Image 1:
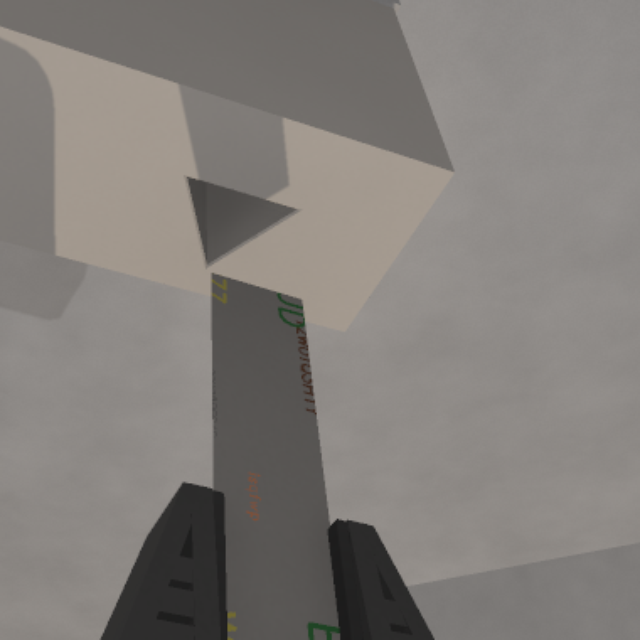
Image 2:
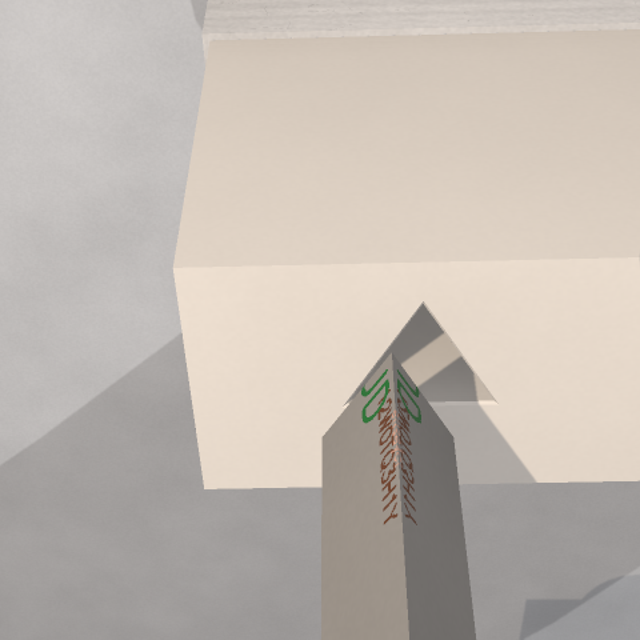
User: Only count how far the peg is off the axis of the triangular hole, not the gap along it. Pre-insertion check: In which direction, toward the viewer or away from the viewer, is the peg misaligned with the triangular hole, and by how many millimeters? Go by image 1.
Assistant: Away from the viewer, 7.1 mm

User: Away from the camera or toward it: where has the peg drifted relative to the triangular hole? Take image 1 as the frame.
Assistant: Away from it

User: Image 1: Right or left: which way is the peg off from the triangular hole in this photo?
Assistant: It's off to the right.

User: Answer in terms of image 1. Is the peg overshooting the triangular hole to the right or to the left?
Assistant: right

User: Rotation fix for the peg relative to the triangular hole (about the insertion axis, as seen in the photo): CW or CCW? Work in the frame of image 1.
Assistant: CCW

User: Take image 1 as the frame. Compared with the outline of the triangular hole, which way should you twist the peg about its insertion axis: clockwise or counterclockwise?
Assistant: Twist it counterclockwise.

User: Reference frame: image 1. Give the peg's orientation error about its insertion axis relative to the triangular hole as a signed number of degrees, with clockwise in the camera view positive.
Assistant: 2°
